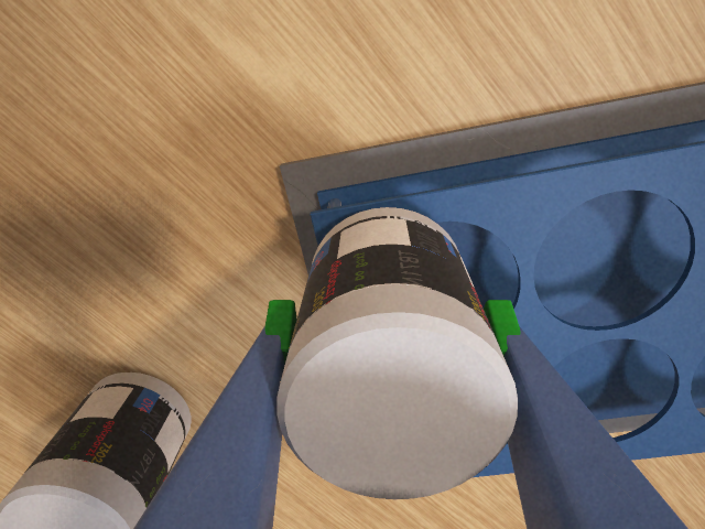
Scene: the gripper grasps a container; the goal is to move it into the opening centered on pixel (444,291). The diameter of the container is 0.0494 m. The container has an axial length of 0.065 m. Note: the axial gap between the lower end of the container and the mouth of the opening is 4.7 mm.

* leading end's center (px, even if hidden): (386, 277)
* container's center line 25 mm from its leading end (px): (389, 317)
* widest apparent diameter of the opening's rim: 150 px
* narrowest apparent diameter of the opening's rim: 129 px
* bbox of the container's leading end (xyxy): [317, 211, 455, 335]
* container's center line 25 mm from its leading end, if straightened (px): (389, 317)
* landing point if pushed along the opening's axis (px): (385, 271)
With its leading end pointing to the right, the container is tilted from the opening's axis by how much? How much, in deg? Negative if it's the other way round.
0
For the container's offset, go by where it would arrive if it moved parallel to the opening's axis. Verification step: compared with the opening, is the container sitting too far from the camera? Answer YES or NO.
NO
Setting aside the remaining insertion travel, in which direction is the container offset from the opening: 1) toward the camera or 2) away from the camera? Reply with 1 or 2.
1
